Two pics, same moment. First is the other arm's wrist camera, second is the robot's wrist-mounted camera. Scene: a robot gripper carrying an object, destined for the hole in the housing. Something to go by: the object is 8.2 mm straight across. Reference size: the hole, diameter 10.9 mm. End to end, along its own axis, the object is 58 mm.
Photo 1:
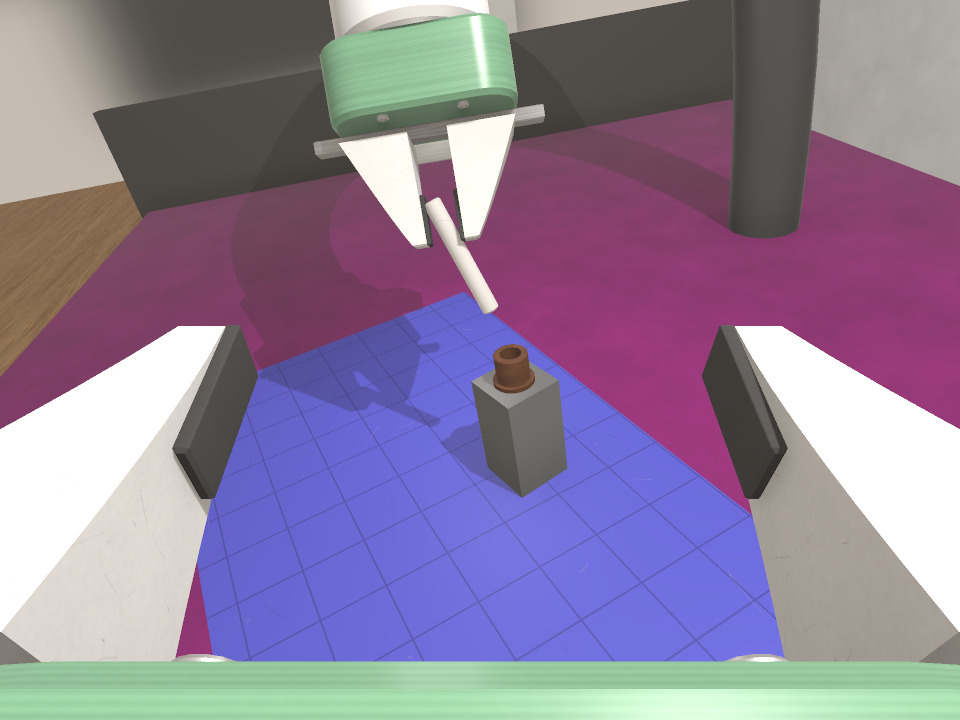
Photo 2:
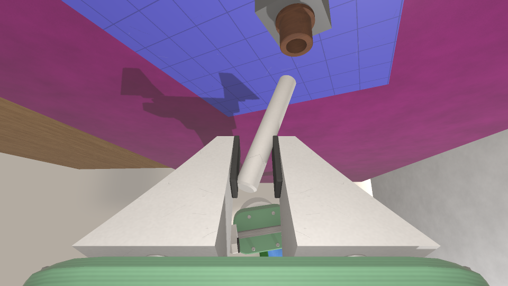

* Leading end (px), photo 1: (491, 310)
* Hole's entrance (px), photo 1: (510, 353)
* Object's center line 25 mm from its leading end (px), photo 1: (466, 264)
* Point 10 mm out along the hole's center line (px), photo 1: (507, 336)
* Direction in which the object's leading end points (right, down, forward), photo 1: [0.48, 0.83, 0.29]
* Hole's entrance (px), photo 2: (296, 46)
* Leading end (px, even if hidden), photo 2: (288, 81)
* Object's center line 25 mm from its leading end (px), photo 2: (272, 119)
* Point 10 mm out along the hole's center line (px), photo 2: (297, 62)
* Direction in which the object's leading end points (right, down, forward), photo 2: [0.33, -0.81, 0.48]
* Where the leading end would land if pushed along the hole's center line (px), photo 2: (286, 41)
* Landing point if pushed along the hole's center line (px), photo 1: (497, 350)

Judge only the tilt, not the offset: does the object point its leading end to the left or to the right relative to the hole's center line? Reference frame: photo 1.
Right

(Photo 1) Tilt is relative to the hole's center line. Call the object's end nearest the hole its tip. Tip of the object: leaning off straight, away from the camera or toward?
Toward

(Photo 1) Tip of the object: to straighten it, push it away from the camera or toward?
Away

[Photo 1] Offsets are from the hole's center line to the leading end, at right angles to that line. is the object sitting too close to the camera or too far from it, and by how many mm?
too far from the camera, 3.8 mm

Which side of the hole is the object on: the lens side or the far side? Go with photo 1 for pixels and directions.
the far side

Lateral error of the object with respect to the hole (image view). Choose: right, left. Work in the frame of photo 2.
Left

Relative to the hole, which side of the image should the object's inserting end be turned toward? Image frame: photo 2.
Left

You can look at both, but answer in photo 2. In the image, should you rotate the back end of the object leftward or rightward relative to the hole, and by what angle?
Rightward, 16.4°
